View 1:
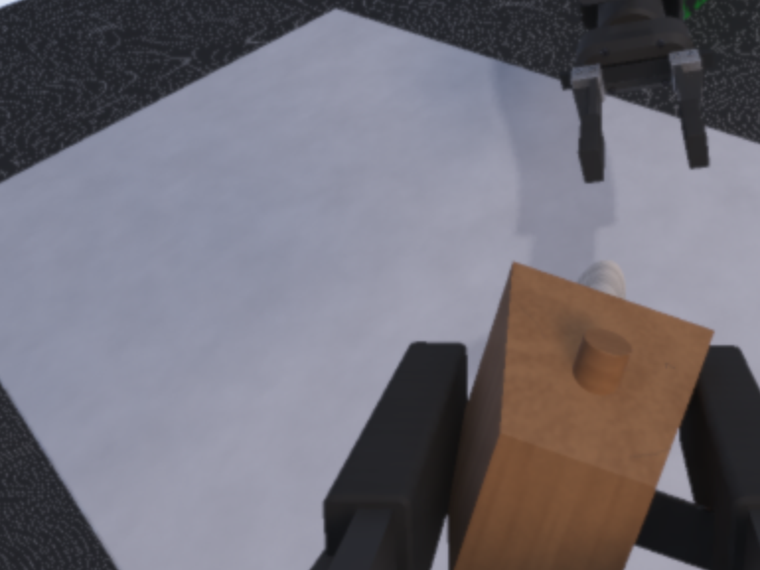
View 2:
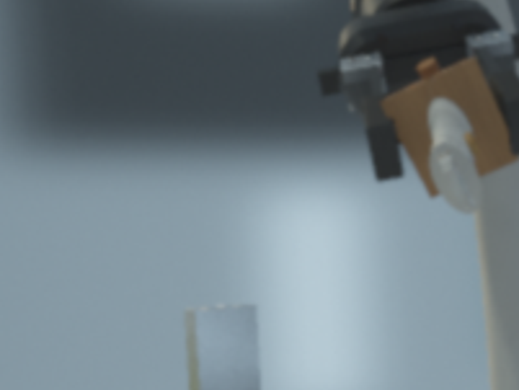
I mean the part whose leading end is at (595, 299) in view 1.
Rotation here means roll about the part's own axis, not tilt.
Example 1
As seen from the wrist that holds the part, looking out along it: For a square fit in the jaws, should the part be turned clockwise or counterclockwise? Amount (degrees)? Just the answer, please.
counterclockwise, 16.9 deg
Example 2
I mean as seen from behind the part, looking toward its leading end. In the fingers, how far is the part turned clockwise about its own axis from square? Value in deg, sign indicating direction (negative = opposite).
16.9
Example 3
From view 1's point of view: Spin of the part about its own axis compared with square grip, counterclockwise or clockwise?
clockwise
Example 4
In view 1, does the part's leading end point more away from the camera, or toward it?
away
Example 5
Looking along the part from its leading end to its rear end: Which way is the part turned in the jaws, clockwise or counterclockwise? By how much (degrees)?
counterclockwise, 16.9 deg
